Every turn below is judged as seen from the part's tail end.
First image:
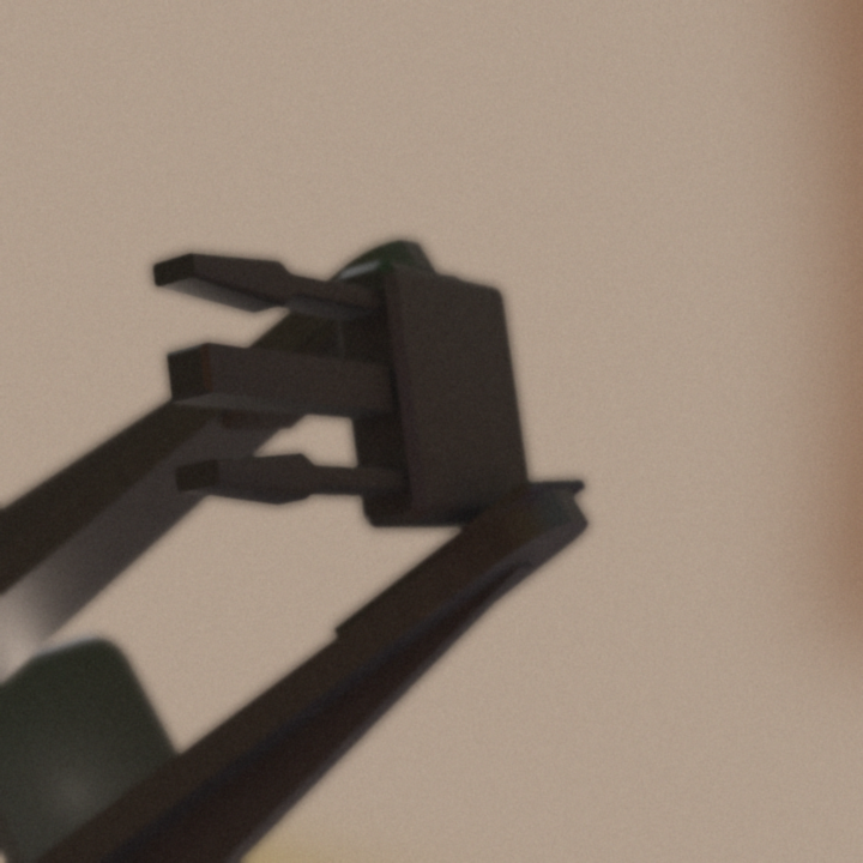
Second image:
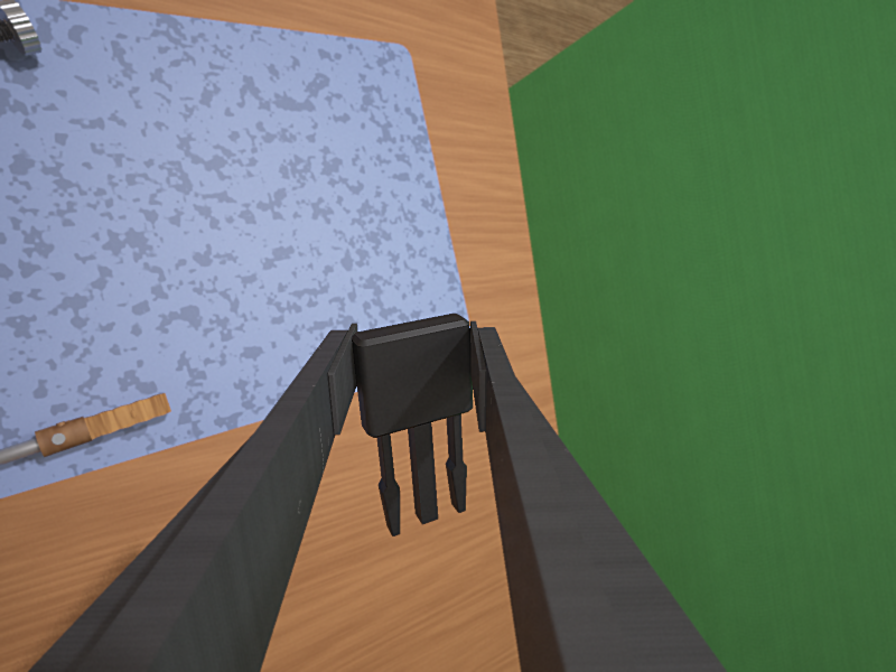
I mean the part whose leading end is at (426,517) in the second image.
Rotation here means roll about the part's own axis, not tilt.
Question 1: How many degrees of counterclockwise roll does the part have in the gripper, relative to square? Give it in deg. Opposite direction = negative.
24
